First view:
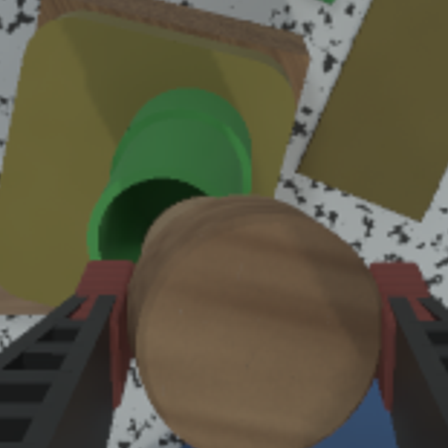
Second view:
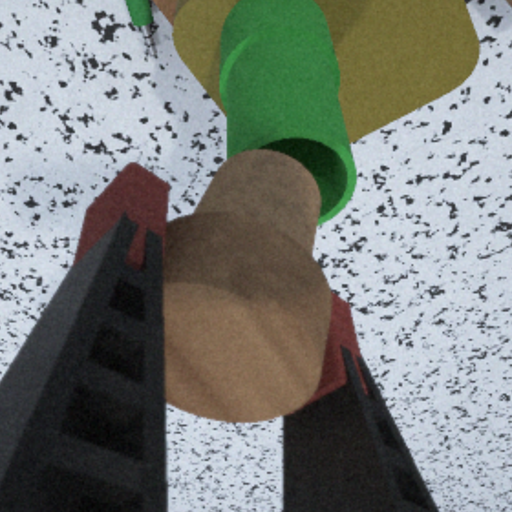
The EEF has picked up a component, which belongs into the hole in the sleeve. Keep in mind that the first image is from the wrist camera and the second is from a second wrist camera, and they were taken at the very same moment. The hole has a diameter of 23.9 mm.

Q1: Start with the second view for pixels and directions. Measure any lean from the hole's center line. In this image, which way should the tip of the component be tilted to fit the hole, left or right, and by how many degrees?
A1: Left, 13.5 degrees

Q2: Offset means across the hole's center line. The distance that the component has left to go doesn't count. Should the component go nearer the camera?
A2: No

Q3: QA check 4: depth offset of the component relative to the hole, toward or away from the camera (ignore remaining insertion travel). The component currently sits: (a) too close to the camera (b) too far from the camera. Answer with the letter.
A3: a

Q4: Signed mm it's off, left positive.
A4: 5.5 mm

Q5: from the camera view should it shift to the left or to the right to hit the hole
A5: to the right

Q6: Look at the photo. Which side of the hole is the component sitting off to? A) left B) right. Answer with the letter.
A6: A

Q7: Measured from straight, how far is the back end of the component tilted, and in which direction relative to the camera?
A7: 6.4°, toward the camera
